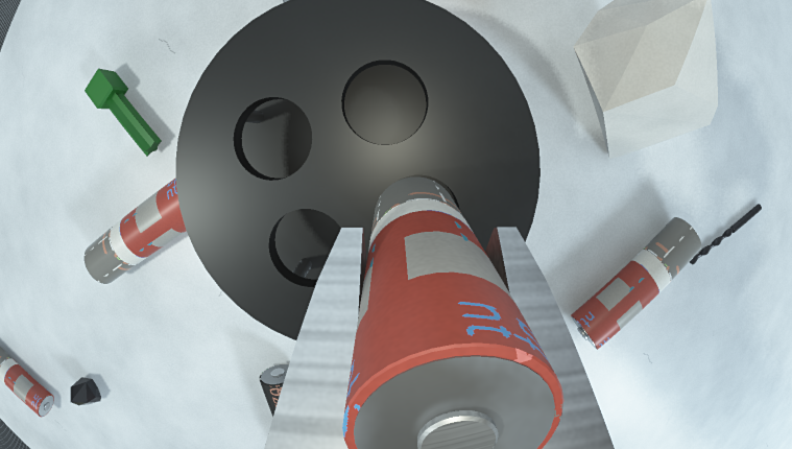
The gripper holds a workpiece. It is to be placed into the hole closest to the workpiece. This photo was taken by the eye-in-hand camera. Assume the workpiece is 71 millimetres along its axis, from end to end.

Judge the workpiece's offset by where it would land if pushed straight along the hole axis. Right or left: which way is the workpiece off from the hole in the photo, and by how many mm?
Left, 1.2 mm
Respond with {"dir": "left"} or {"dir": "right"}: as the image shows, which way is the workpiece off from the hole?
{"dir": "left"}
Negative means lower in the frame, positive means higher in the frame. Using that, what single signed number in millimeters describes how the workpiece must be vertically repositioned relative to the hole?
-1.1 mm
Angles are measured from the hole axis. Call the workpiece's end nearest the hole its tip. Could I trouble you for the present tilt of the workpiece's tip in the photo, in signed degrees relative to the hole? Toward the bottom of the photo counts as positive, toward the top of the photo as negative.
-5.2°
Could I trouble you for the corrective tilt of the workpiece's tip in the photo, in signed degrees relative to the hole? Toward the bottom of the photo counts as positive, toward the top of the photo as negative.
+5.2°
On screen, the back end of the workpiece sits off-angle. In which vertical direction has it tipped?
Down
